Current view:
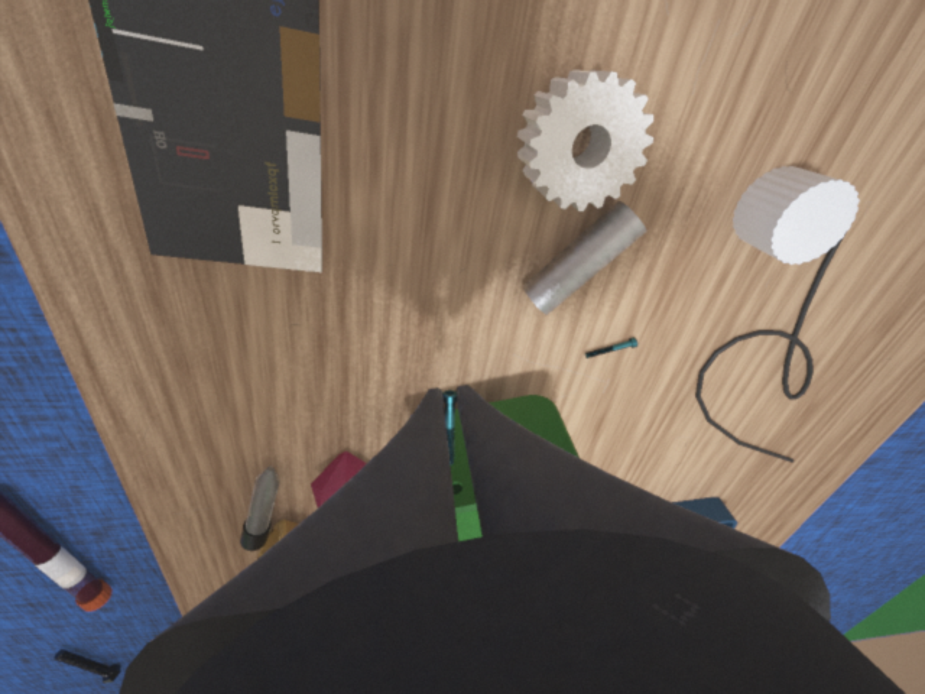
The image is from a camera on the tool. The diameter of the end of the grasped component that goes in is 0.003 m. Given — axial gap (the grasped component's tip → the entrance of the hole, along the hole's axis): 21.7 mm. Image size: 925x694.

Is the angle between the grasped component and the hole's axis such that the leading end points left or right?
left
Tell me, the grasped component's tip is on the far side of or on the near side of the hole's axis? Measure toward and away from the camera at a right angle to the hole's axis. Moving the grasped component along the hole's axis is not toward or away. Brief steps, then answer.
Leading end at (449, 462), hole at (455, 488)
Gap along the axis ≈ 21.7 mm
Pushed straight in, it lands at (460, 505)
Its miss has a component of 17.8 px to the near side
Scale that way ≈ 2.58 px/mm
Offset = 17.8 / 2.58 = 6.9 mm
Answer: near side
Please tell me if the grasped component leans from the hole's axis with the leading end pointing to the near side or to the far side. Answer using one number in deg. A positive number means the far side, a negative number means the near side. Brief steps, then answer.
Leading end at (449, 462)
20 mm back along its center line: (449, 401)
If it were straight, that would be at (437, 414)
The difference has a component of 12.9 px to the far side
At about 2.49 px/mm, that's 12.9 / 2.49 = 5.2 mm
Its tail end leans asin(5.2 / 20) = 15° that way, so its leading end points to the near side
Answer: -15
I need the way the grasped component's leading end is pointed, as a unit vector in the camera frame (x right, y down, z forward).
[-0.02, 0.95, 0.31]
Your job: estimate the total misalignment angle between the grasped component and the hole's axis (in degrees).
20°
